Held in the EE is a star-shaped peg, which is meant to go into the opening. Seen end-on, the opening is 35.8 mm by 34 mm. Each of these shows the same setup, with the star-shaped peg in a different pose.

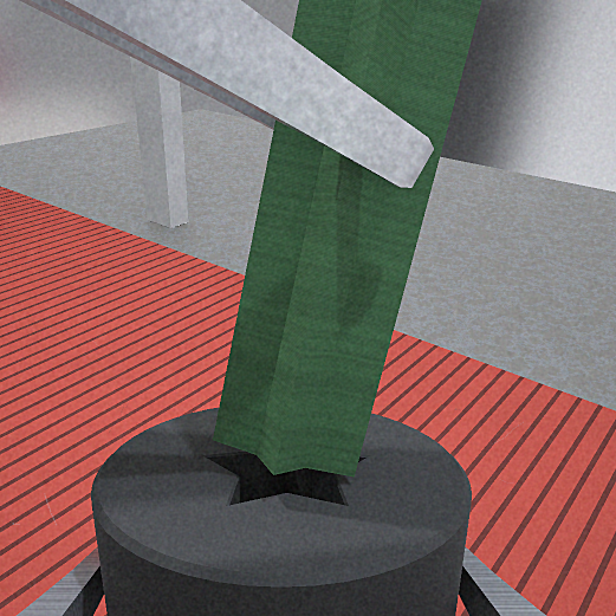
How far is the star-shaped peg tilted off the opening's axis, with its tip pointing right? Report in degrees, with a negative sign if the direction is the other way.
-12

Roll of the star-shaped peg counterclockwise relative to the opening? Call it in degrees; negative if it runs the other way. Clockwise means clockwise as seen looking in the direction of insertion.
+26

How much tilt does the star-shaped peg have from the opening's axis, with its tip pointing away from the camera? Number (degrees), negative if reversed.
-7

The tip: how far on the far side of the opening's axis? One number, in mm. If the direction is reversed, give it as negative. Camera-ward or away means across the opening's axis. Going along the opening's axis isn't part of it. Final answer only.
-0.2

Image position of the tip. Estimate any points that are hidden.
[286, 451]

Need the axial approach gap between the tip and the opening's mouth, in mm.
3.9

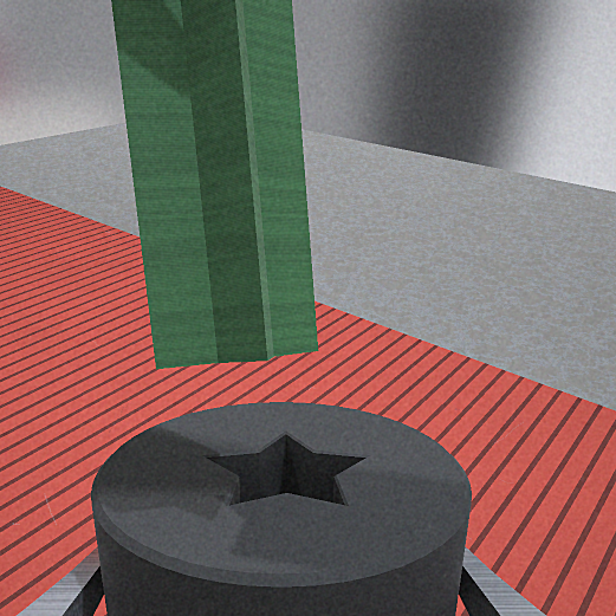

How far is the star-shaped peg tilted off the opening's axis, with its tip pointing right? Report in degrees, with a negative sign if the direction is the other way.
+4

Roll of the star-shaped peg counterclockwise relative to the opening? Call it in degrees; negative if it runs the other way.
-10

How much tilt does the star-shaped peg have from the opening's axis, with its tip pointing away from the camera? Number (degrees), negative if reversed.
-13

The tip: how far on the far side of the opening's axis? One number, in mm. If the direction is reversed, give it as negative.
-11.4

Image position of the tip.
[232, 359]

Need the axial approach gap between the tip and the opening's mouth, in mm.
27.5

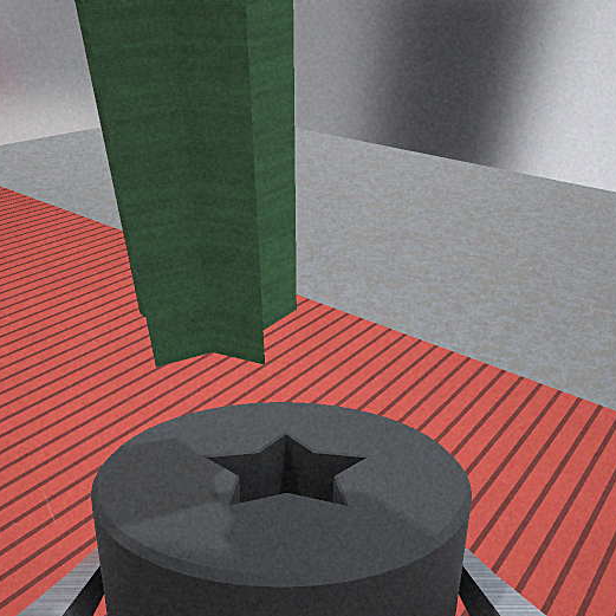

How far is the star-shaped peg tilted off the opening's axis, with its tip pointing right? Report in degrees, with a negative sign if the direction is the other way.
+2

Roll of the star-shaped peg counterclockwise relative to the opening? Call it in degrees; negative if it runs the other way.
0

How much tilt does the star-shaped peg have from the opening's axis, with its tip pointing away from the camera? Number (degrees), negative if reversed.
+19

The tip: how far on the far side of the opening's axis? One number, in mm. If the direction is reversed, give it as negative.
-5.1

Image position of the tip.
[216, 325]

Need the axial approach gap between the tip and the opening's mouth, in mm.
32.1

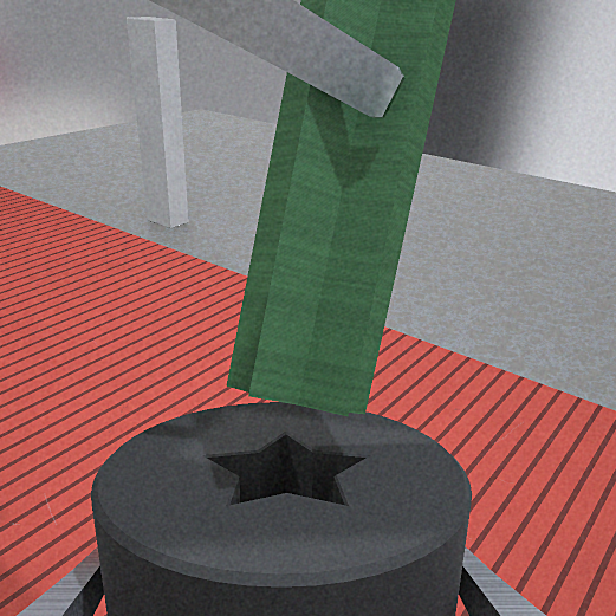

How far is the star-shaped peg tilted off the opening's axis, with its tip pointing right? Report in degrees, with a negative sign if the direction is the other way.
-11

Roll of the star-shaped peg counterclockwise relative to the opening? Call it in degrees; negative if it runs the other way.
-2

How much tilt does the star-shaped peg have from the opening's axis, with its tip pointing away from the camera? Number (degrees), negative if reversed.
-17

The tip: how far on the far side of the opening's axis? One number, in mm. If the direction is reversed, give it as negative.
-0.9

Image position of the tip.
[296, 401]

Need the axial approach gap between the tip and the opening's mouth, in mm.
15.3

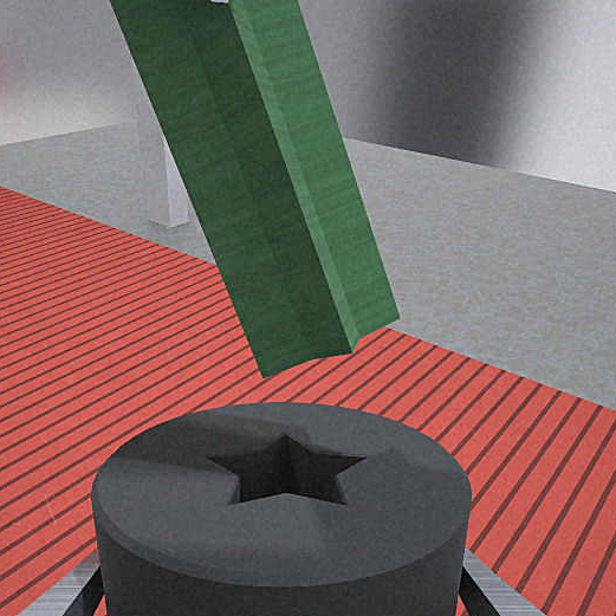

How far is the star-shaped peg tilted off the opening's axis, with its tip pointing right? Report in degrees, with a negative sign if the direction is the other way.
+21

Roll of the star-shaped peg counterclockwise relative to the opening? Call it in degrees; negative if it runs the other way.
-20

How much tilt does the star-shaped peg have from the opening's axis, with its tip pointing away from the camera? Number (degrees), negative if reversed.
-4

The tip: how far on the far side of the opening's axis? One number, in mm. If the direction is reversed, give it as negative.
+2.8

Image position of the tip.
[325, 345]

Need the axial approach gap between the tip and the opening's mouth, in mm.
26.0

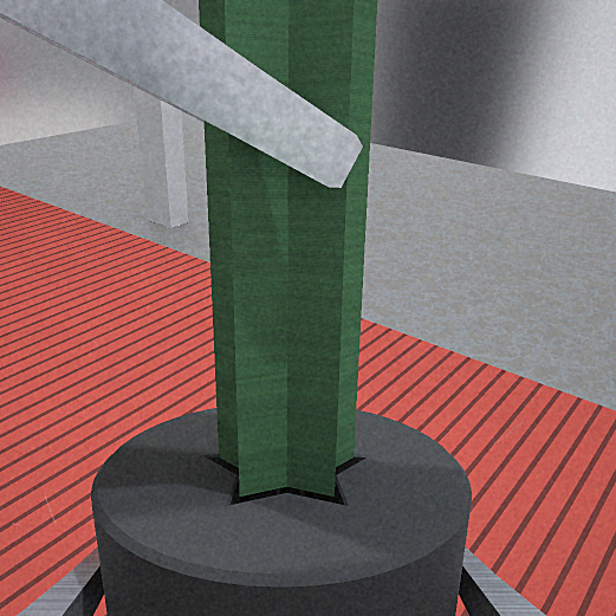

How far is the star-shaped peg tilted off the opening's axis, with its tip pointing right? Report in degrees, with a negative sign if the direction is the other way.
0

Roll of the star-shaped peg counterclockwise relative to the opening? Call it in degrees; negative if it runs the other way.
0

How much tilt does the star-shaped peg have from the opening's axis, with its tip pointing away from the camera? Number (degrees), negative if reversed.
0

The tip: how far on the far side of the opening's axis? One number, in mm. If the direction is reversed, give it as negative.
0.0

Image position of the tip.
[286, 467]

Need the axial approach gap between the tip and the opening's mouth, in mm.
0.2

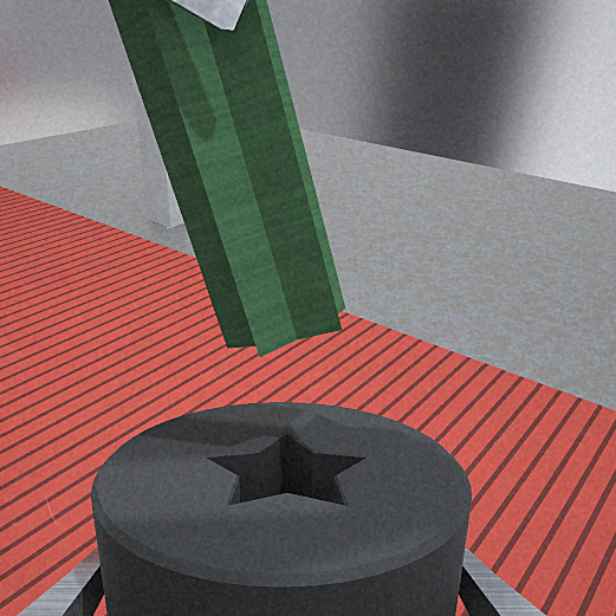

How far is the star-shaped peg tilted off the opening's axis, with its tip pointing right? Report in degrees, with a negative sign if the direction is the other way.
+17

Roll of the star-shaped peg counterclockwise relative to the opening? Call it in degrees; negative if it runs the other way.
+10

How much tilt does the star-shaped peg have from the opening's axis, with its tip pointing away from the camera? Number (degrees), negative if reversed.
0

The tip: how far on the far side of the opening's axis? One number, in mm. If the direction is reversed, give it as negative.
+20.8

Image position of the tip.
[290, 332]

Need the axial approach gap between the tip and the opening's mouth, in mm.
24.2

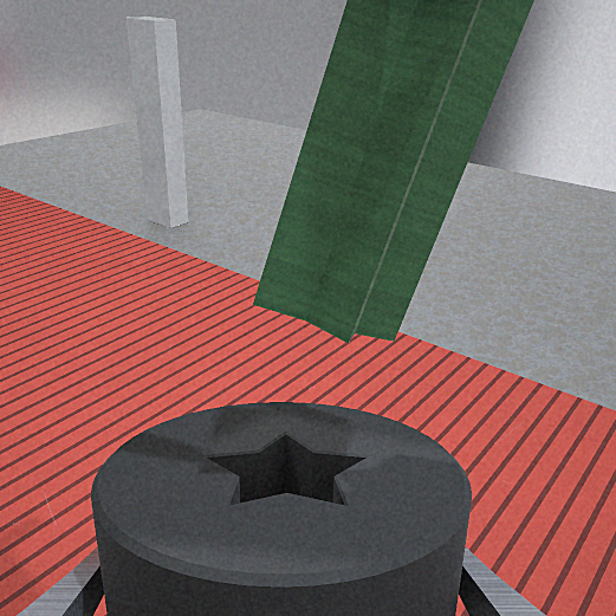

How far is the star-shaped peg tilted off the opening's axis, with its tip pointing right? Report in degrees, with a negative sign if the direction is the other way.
-18

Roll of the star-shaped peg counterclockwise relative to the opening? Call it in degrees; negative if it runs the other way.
-19

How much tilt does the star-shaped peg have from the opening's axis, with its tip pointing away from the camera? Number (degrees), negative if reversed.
-1

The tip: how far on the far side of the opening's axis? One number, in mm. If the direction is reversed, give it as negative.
+0.5

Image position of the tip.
[318, 316]

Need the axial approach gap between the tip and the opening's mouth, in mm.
32.5
